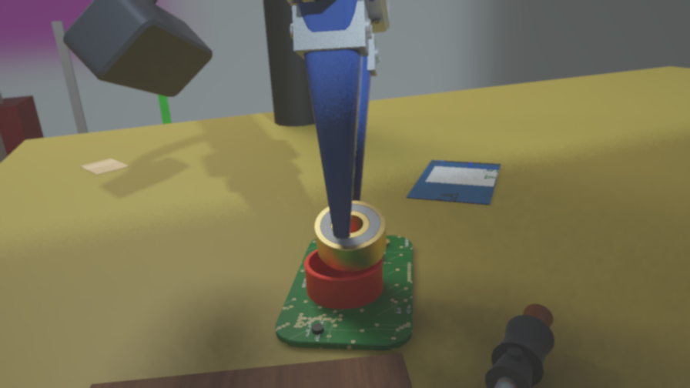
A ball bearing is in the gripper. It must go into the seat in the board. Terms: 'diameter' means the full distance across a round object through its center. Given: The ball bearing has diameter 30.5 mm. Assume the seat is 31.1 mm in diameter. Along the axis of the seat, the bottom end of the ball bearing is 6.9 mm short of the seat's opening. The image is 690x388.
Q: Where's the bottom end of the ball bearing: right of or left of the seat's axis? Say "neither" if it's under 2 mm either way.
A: right
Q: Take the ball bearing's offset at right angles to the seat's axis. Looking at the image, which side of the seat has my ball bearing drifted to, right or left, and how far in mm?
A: Right, 4 mm
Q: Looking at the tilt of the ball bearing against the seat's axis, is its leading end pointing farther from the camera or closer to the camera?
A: farther
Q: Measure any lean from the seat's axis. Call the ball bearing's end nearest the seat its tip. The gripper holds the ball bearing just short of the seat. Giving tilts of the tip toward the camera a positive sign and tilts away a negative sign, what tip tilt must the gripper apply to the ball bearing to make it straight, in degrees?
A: +19.4°
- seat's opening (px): [343, 260]
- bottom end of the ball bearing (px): [351, 245]
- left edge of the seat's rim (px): [308, 261]
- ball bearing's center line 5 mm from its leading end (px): [351, 237]
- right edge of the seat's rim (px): [378, 258]
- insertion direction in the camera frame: [0.05, 0.94, 0.35]
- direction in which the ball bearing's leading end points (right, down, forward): [0.07, 0.77, 0.64]
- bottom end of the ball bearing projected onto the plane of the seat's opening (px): [352, 259]
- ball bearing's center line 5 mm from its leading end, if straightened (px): [351, 234]
